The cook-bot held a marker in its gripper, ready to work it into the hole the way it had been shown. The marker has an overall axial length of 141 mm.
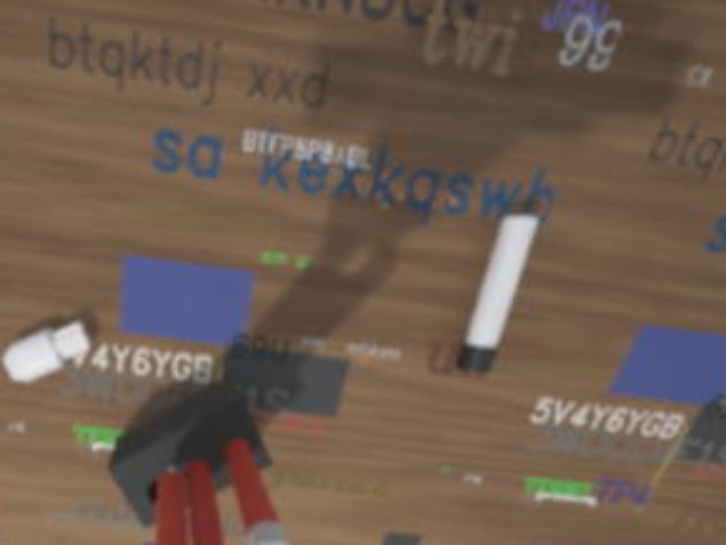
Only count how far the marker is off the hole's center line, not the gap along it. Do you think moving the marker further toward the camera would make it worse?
Yes
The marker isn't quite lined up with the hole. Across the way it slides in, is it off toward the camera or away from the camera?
toward
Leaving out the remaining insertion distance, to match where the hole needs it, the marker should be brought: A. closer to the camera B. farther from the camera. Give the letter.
B
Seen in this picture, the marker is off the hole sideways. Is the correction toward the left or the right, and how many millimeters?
Toward the left, 4 mm
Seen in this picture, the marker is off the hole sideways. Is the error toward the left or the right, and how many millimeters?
Toward the right, 4 mm
